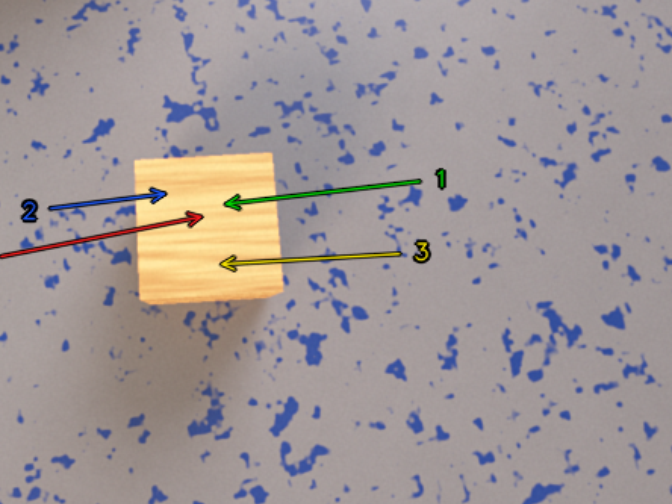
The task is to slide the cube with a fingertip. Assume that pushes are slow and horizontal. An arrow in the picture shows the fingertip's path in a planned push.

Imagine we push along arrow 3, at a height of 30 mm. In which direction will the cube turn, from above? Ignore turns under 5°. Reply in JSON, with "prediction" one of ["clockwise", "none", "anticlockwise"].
{"prediction": "clockwise"}

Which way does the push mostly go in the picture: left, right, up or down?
left

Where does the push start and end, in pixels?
From [399, 253] to [222, 264]
